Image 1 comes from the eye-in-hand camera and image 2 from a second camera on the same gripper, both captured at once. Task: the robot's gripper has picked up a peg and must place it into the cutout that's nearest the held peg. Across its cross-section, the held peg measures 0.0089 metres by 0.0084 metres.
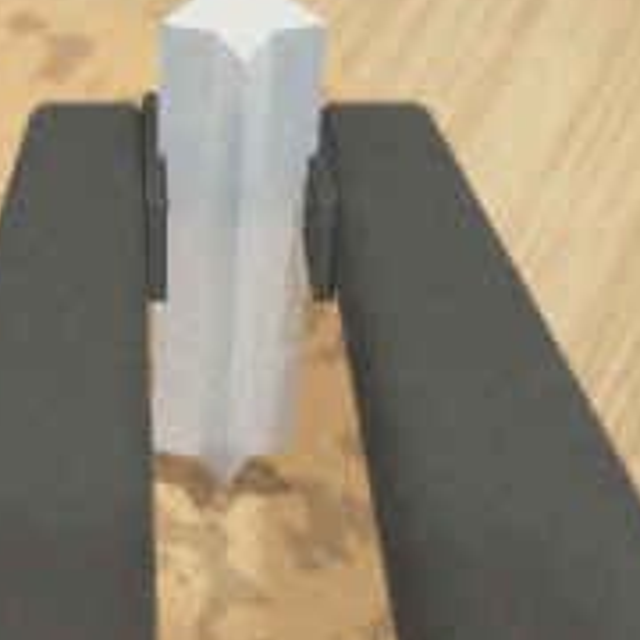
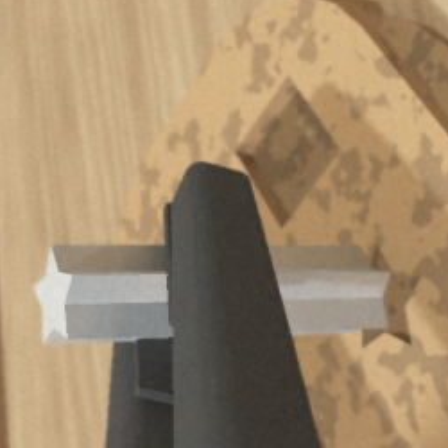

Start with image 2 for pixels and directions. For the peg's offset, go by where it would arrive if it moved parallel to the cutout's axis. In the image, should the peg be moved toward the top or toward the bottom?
Bottom
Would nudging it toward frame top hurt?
Yes
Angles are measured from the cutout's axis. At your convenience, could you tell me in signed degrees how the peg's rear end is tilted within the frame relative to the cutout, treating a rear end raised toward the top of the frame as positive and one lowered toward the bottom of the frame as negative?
-4°
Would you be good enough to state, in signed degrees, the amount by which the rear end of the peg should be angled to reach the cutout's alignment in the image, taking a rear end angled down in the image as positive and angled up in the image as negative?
-4°
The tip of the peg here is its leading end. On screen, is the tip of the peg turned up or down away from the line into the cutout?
up
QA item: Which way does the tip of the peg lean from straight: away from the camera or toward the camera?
The tip leans 9° toward the camera.
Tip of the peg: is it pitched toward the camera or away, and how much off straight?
Toward, 9°
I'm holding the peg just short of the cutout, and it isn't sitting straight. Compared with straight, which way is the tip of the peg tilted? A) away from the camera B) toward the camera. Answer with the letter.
B
